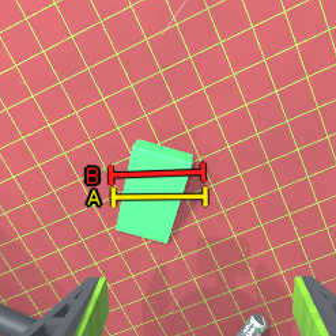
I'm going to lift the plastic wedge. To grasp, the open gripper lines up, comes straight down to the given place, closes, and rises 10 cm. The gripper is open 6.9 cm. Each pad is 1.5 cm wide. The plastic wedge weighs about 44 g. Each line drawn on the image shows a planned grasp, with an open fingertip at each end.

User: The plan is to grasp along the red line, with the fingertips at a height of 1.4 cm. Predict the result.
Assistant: It's held firmly, and lifts cleanly.
